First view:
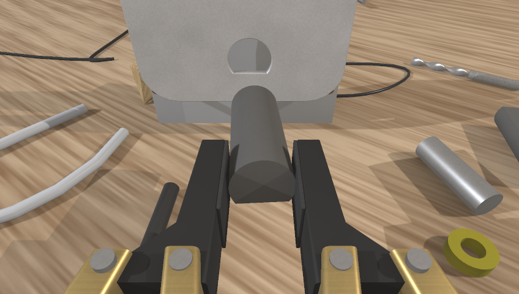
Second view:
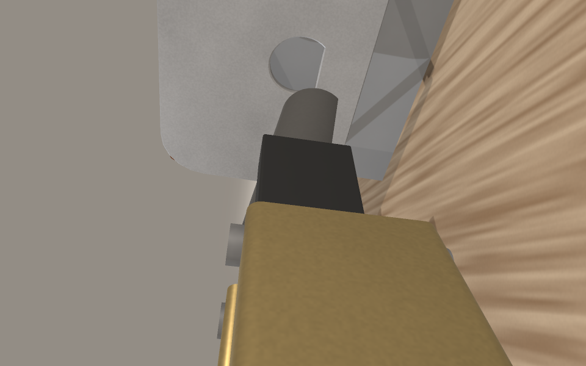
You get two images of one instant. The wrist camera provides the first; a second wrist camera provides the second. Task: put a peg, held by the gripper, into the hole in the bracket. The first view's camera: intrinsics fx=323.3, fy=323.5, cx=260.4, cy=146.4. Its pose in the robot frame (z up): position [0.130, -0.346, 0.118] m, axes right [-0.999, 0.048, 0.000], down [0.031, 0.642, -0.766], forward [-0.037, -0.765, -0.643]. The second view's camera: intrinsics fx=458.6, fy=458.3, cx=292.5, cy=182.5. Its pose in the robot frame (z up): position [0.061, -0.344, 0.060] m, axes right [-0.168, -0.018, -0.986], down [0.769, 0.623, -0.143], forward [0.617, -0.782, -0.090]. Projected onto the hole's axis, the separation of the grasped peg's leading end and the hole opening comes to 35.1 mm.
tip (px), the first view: (254, 106)
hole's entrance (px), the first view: (249, 60)
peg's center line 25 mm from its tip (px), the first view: (257, 138)
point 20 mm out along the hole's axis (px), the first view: (248, 80)
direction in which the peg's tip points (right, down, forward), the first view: [-0.06, -0.54, 0.84]
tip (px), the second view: (313, 118)
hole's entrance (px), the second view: (300, 67)
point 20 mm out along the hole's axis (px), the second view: (299, 97)
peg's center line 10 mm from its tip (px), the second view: (309, 136)
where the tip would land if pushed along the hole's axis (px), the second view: (313, 61)
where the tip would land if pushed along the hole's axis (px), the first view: (255, 67)
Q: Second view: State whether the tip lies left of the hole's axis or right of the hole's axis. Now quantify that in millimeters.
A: 4.3 mm right
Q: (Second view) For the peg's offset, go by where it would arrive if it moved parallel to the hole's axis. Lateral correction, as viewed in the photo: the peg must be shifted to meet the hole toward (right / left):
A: Left
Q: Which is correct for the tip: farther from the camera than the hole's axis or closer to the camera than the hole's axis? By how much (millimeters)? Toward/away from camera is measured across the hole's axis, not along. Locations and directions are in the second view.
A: 2.0 mm closer
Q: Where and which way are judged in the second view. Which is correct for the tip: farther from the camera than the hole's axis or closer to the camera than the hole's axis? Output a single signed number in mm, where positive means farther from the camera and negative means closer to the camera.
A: -2.0
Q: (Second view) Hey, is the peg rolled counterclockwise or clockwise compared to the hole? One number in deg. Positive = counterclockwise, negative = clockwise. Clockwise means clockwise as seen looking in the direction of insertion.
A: 0.0
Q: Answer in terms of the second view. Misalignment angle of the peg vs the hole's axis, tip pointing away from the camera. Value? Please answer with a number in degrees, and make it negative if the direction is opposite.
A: 4.8
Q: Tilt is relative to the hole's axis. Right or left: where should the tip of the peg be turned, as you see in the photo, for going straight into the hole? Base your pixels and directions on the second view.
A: left
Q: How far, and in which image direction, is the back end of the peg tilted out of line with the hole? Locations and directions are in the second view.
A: 6.6° to the left
